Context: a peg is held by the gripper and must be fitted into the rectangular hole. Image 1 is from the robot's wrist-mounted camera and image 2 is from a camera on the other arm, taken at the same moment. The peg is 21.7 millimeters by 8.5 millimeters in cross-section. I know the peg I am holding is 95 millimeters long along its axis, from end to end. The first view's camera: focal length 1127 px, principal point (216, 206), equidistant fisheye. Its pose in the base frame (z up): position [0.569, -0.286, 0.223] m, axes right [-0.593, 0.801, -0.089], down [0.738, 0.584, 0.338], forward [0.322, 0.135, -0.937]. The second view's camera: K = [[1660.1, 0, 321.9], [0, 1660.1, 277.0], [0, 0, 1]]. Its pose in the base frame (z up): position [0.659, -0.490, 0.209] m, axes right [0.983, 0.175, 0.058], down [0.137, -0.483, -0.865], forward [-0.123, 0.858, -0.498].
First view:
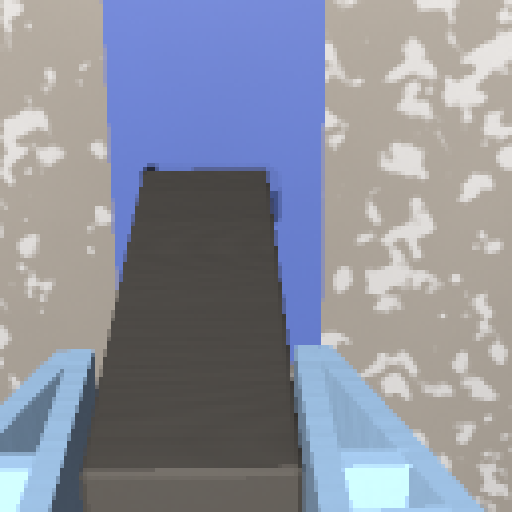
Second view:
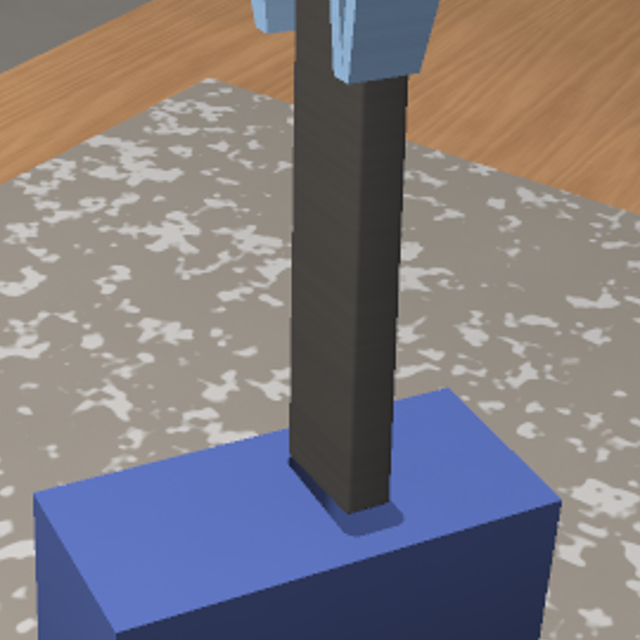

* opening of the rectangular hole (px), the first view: (210, 195)
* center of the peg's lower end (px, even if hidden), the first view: (205, 191)
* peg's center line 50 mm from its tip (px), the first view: (200, 314)
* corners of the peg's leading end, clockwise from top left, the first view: (146, 173), (263, 170), (264, 210), (147, 212)
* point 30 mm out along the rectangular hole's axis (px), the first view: (191, 260)
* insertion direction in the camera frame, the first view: [0.09, -0.34, 0.94]
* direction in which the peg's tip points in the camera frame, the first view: [0.00, -0.34, 0.94]
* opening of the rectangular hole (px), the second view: (344, 489)
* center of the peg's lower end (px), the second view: (337, 479)
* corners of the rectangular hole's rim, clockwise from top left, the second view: (282, 457), (340, 442), (409, 522), (349, 539)
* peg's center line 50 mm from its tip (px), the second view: (345, 210)
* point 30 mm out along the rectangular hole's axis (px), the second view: (356, 342)
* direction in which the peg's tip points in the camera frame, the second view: [-0.02, 0.90, 0.43]
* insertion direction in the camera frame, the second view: [-0.06, 0.86, 0.50]
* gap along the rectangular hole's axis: 3.0 mm
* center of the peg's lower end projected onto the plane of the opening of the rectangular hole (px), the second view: (336, 493)
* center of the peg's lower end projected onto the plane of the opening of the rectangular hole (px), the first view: (207, 186)
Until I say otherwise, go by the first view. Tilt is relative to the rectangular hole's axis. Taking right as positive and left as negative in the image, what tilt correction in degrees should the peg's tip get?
5°
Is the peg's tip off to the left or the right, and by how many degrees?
The left, 5°
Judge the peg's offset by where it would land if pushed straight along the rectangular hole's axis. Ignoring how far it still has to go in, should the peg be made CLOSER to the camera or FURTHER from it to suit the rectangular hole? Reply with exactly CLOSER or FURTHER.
FURTHER
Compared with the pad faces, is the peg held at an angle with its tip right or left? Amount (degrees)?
0°
